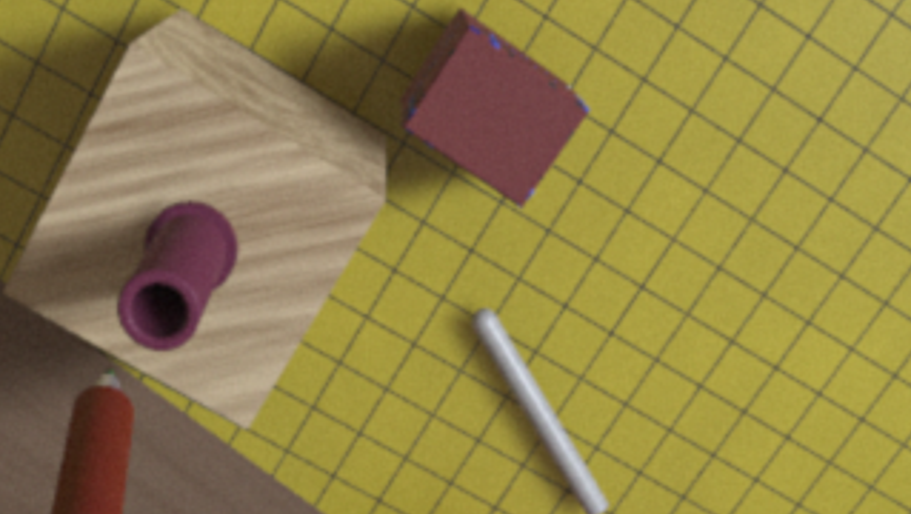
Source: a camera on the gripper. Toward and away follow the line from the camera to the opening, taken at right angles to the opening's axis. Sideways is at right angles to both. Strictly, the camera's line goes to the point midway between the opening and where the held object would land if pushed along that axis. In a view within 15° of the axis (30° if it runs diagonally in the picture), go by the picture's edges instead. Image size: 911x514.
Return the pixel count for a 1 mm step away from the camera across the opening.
5.8
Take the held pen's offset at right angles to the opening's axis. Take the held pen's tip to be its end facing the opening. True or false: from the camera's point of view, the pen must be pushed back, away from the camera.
True
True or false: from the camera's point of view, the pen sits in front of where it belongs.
True
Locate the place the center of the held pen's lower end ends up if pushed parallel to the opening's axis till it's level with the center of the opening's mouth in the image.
(154, 291)
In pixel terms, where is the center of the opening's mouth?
(158, 311)
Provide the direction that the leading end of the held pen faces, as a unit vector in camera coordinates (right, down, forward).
[-0.11, -0.50, 0.86]
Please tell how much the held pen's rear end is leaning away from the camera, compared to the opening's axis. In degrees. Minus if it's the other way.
+3
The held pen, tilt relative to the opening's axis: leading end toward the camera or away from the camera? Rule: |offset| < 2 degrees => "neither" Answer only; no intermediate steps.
Toward
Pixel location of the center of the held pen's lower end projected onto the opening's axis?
(115, 395)
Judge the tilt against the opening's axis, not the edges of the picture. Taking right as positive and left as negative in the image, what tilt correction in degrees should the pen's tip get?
8°
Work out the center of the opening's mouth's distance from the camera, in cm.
25.5 cm
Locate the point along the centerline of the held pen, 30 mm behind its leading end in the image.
(93, 472)
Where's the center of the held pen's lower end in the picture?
(110, 371)
